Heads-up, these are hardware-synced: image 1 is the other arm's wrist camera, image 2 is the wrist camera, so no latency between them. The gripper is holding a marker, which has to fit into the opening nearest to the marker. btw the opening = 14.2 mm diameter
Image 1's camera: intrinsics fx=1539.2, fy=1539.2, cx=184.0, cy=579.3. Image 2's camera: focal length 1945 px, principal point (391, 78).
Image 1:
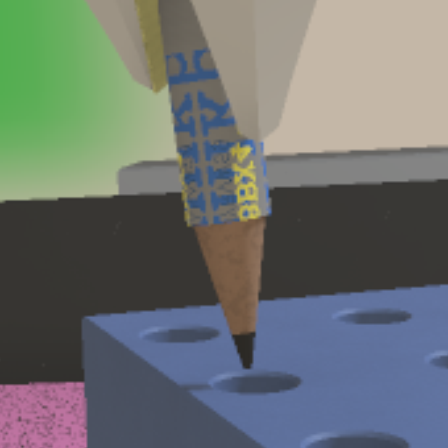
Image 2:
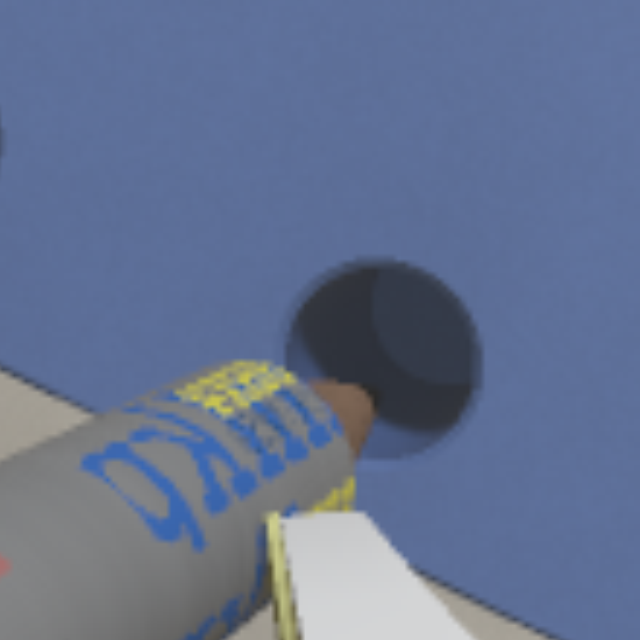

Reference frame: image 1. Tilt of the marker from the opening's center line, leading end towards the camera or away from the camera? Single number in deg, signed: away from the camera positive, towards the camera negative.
-4
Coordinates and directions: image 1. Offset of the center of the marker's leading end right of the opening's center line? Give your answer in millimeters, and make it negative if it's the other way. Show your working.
Leading end at (247, 368), opening at (254, 381)
Gap along the axis ≈ 2.6 mm
Pushed straight in, it lands at (247, 384)
Its miss has a component of 7.0 px left
Scale that way ≈ 6.06 px/mm
Offset = 7.0 / 6.06 = 1.2 mm
Answer: -1.2
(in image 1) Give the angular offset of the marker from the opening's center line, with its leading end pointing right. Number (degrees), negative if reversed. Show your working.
Leading end at (247, 368)
50 mm back along its center line: (207, 49)
If it were straight, that would be at (246, 46)
The difference has a component of 38.9 px left
At about 6.52 px/mm, that's 38.9 / 6.52 = 6.0 mm
Its rear end leans asin(6.0 / 50) = 7° that way, so its leading end points right
Answer: +7
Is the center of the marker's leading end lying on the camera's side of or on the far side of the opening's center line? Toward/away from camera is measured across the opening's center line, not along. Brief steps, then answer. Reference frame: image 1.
Image 1: leading end at (247, 368), opening at (254, 381)
Image 2: leading end at (373, 395), opening at (377, 365)
Let g be the gap along the axis, d the offset away from image 1's camera, and s the offset to the right in image 1
s ≈ -1.1 mm
In image 1 it looks 2.2 mm out along the axis: 0.97 g + 0.25 d = 2.2
In image 2 it looks 1.5 mm across the axis (down is positive): -1.0 d - 0.1 s = 1.5
Solving: g = 2.6 mm, d = -1.4 mm
Answer: Camera's side
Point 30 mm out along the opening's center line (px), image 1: (254, 196)
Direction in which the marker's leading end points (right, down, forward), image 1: [0.14, 0.95, 0.29]
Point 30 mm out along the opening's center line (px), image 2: (284, 442)
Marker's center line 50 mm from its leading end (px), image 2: (41, 602)
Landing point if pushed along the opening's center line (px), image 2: (379, 389)
